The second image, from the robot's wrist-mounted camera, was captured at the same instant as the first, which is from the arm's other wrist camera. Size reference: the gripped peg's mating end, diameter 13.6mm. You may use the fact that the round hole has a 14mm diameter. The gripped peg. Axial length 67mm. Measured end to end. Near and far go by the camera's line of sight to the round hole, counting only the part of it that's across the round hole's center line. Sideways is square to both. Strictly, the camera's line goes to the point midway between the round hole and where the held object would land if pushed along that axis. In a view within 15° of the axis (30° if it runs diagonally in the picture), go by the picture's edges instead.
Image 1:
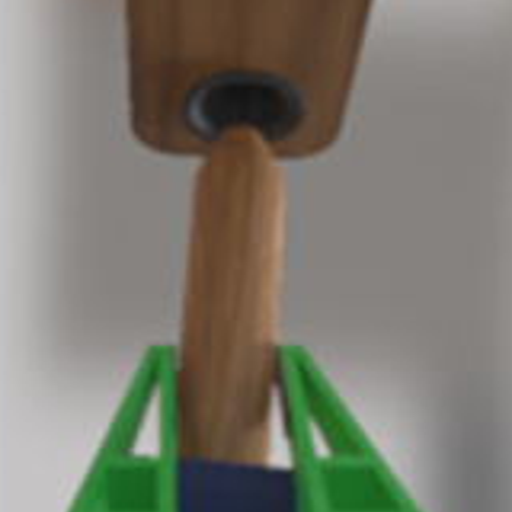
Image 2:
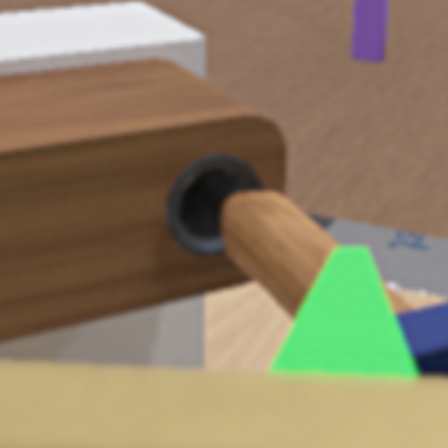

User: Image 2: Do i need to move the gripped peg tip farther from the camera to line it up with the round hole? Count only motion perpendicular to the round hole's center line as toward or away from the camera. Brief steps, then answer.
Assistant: Image 2: tip at [238, 209], round hole at [217, 207]
Image 1: tip at [241, 137], round hole at [243, 113]
Let g be the gap along the axis, d the offset away from image 2's camera, and s the offset downward in image 2
s ≈ -2.0 mm
In image 2 it looks 3.2 mm out along the axis: 0.58 g + 0.82 d + 0.01 s = 3.2
In image 1 it looks 3.7 mm out along the axis: 0.82 g + 0.4 d - 0.41 s = 3.7
Solving: g = 2.4 mm, d = 2.2 mm
Final answer: No
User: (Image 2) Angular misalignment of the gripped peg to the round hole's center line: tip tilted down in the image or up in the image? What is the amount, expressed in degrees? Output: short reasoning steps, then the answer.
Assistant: Tip at [238, 209]
20 mm back along its center line: [292, 259]
If it were straight, that would be at [297, 253]
The difference has a component of 7.7 px down in the image
At about 6.19 px/mm, that's 7.7 / 6.19 = 1.2 mm
Its rear end leans asin(1.2 / 20) = 3° that way, so its tip points up in the image
Final answer: 3° up
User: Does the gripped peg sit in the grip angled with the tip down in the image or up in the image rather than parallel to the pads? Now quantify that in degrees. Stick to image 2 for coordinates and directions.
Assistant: 5° up
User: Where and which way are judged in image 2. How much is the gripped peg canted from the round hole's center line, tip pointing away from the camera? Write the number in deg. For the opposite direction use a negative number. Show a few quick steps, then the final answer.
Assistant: Tip at [238, 209]
20 mm back along its center line: [292, 259]
If it were straight, that would be at [297, 253]
The difference has a component of 0.1 px closer to the camera
At about 4.75 px/mm, that's 0.1 / 4.75 = 0.0 mm
Its rear end leans asin(0.0 / 20) = 0° that way
Final answer: 0
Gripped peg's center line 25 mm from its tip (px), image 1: [232, 278]
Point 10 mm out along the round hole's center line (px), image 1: [242, 169]
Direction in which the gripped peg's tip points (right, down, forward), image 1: [0.09, -0.89, 0.45]
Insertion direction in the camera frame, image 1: [0.04, -0.91, 0.42]
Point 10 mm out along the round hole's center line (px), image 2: [244, 228]
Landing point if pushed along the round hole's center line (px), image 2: [231, 204]
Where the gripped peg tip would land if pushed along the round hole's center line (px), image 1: [241, 124]
